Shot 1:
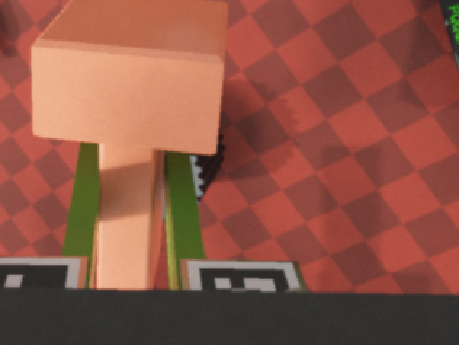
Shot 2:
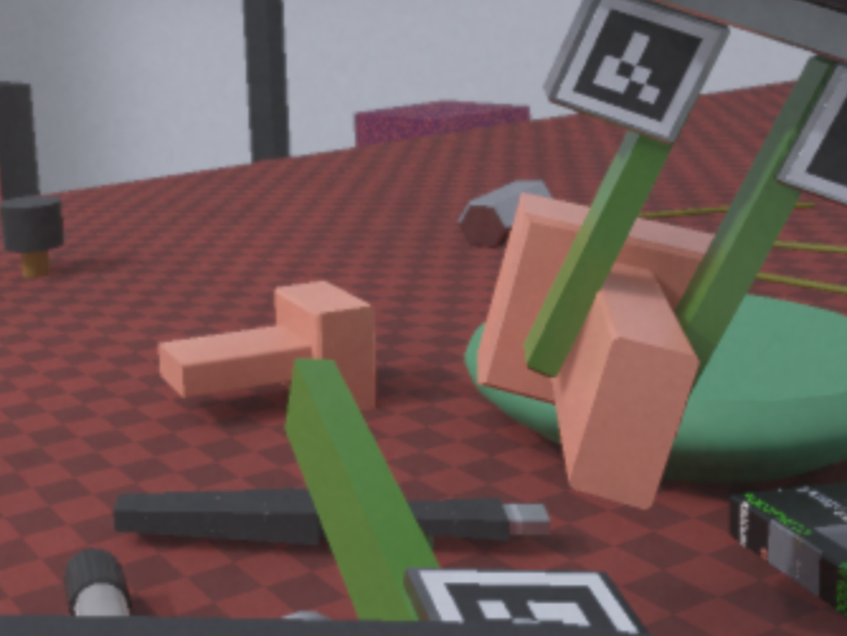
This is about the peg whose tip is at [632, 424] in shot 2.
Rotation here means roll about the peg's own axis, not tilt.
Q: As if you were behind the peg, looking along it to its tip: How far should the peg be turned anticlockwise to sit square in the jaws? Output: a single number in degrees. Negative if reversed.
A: 9
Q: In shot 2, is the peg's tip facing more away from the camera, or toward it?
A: Toward
